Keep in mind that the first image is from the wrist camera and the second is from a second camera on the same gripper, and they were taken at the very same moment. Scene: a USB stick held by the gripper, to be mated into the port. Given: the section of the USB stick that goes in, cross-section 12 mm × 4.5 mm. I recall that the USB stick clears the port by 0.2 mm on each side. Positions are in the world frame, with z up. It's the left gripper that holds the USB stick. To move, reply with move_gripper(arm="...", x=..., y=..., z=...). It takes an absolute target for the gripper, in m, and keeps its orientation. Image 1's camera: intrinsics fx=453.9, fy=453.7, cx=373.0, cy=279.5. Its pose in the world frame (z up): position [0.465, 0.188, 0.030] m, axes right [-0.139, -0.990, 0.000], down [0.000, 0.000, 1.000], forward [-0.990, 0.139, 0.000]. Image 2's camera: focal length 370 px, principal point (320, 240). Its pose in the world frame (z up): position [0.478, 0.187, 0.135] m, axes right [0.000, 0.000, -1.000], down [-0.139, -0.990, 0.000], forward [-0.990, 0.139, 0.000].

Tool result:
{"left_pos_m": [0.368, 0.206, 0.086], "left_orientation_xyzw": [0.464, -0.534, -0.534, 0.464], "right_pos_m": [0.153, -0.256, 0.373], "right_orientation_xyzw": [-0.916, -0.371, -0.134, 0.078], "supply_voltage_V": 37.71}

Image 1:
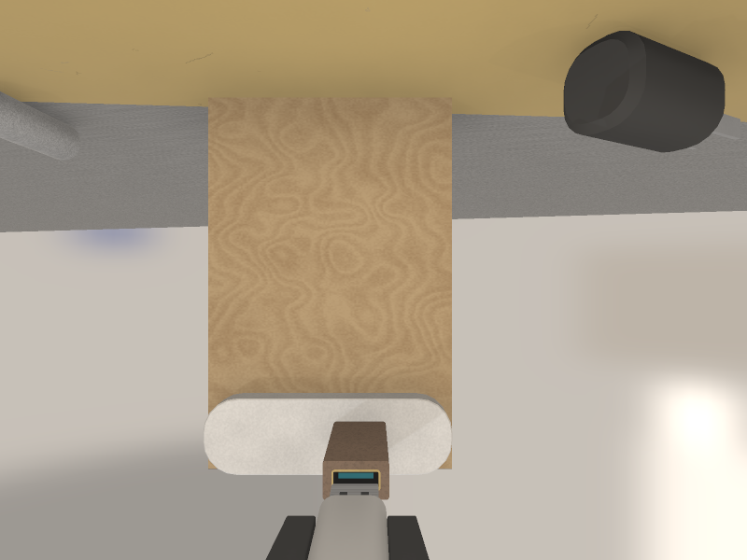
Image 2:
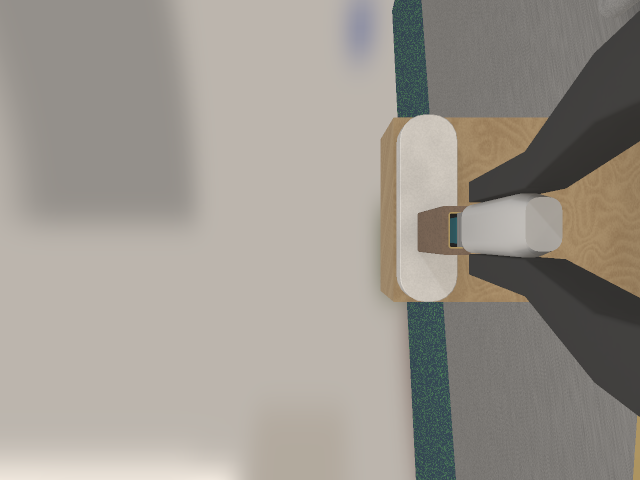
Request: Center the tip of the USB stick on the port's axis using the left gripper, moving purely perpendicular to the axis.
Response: move_gripper(arm="left", x=0.368, y=0.206, z=0.086)
